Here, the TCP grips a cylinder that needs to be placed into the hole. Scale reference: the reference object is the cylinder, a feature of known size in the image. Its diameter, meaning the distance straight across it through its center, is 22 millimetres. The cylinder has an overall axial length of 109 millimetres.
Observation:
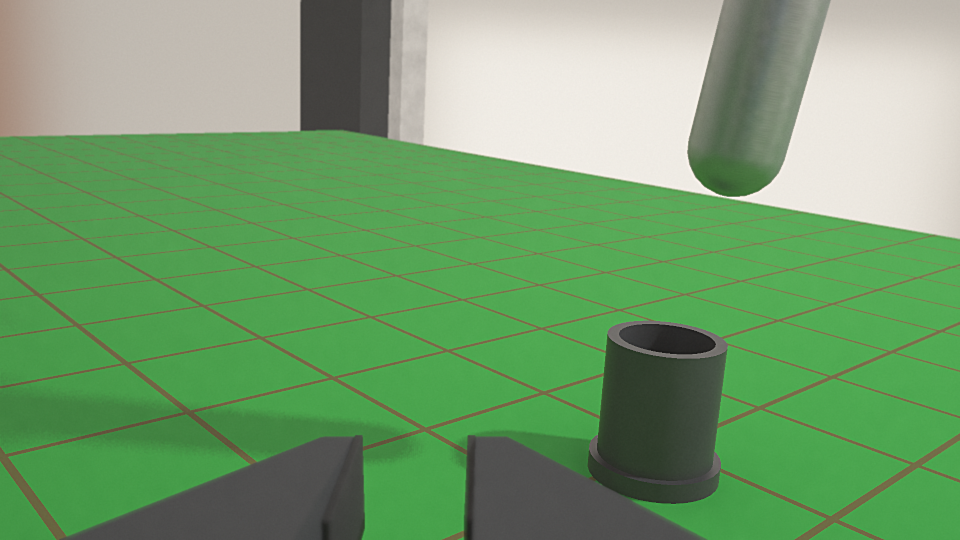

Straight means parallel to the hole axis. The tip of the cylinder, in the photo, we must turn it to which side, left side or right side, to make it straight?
right
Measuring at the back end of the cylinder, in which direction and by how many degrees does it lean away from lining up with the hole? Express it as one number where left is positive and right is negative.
-8°
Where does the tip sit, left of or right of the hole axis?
Right
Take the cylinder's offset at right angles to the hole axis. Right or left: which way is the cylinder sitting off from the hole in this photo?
right
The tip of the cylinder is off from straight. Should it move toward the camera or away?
toward
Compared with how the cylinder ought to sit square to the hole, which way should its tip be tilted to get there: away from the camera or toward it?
Toward it
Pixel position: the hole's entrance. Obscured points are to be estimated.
(666, 338)
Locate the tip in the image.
(723, 194)
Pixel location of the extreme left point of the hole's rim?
(619, 332)
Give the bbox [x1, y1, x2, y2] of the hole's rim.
[619, 324, 715, 354]
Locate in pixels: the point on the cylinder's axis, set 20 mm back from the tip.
(746, 109)
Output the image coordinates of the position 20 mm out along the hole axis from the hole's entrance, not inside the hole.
(675, 260)
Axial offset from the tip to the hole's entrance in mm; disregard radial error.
37.0 mm
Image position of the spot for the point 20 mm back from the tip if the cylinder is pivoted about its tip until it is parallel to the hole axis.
(734, 107)
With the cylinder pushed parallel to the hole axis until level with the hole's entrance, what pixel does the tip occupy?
(705, 344)
